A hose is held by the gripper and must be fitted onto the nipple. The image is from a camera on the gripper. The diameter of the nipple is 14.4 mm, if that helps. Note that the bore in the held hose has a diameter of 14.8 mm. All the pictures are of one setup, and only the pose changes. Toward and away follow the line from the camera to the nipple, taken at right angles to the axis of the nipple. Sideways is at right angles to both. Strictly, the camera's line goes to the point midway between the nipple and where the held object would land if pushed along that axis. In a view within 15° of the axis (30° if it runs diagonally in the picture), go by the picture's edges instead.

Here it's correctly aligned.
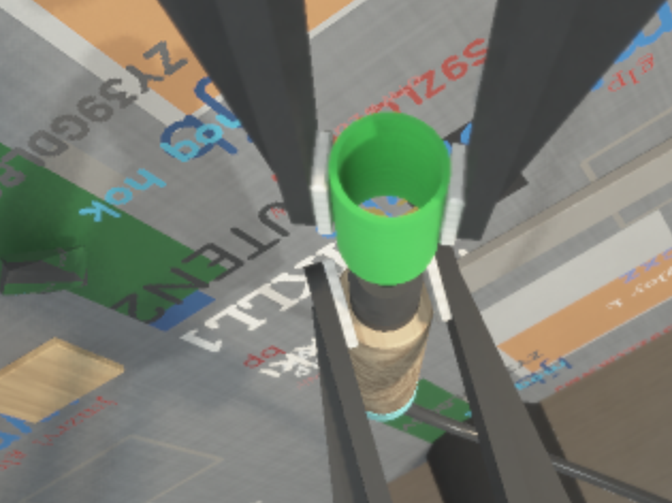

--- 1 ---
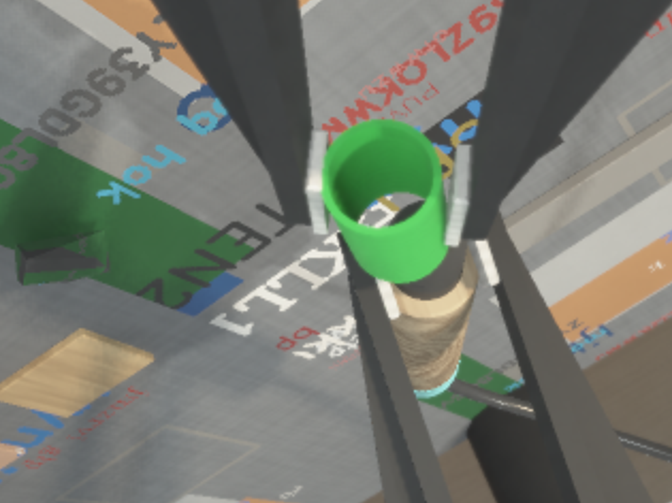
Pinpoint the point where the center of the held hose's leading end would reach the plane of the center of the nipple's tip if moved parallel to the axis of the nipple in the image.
(400, 237)
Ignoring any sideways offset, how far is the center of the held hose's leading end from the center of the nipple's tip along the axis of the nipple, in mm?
1.4 mm

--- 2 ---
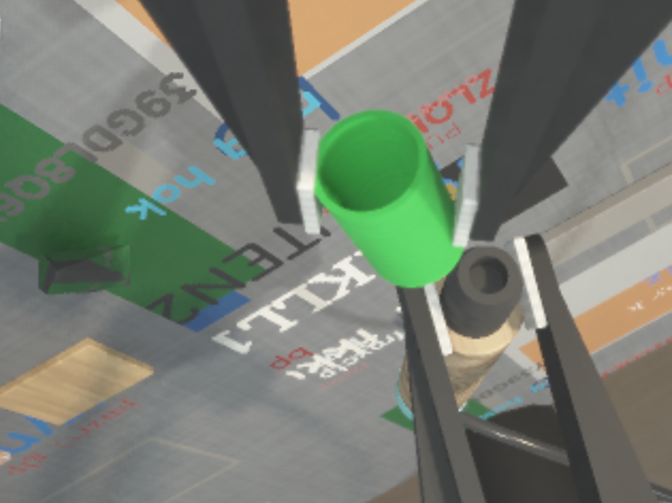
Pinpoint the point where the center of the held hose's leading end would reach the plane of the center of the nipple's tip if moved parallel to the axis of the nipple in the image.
(411, 261)
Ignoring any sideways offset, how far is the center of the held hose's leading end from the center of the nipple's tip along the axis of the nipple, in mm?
11.1 mm

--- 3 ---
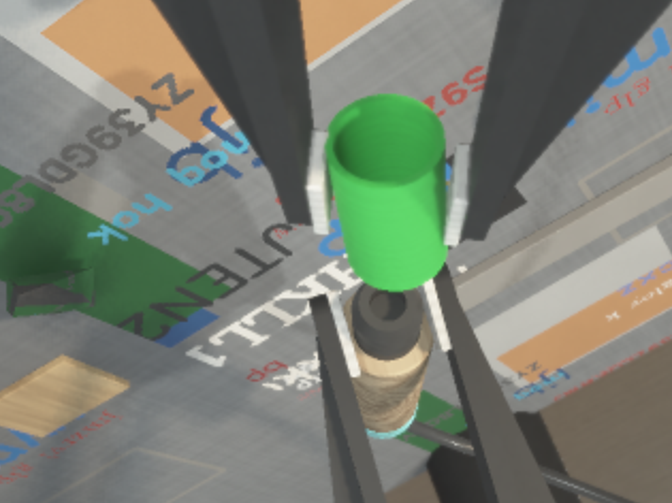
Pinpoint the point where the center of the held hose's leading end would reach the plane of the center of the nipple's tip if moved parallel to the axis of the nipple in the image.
(393, 291)
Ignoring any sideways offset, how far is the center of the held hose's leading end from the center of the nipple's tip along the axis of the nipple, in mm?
25.1 mm

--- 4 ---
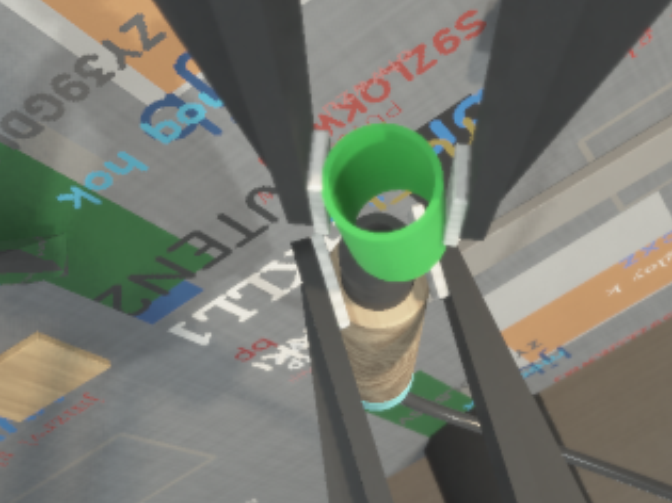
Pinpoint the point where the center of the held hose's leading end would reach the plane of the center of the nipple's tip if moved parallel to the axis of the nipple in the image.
(397, 245)
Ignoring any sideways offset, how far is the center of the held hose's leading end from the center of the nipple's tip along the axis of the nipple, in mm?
6.3 mm

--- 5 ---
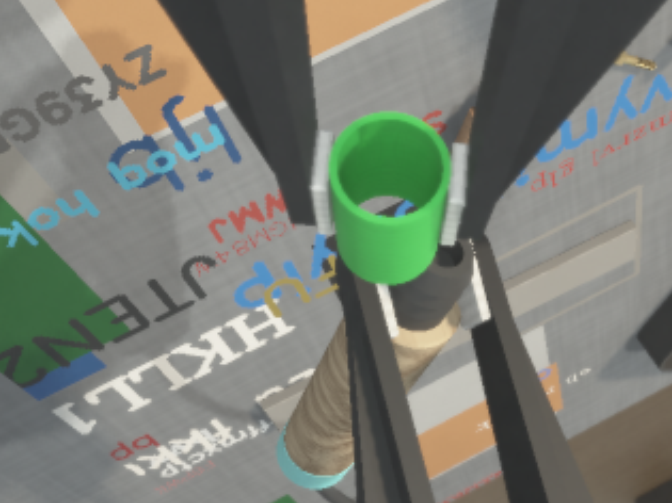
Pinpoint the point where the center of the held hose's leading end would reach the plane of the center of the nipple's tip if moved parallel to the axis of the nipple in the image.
(379, 252)
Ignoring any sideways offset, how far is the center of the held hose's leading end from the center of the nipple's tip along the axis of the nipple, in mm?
5.3 mm

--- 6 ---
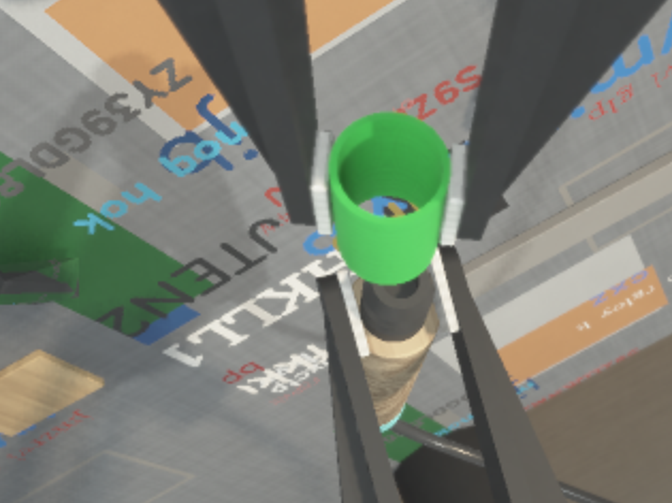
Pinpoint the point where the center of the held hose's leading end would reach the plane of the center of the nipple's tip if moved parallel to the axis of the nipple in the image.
(378, 283)
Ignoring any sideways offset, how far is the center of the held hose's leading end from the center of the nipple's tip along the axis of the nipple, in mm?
24.2 mm

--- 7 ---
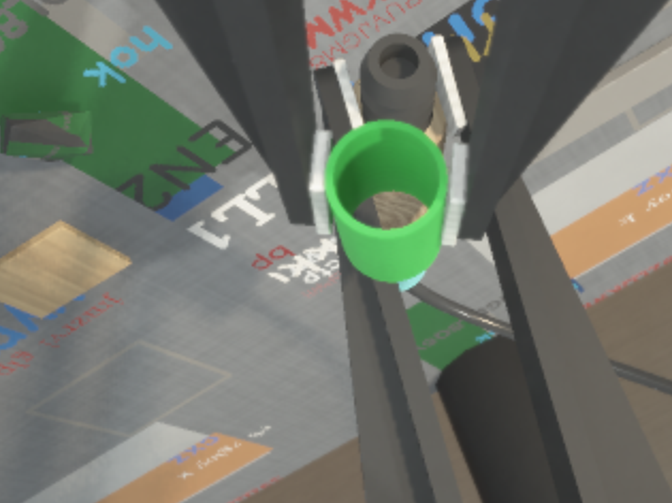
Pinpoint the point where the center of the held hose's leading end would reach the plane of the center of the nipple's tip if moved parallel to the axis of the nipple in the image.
(392, 238)
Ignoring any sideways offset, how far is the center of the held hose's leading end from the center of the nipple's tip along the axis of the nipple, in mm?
2.5 mm
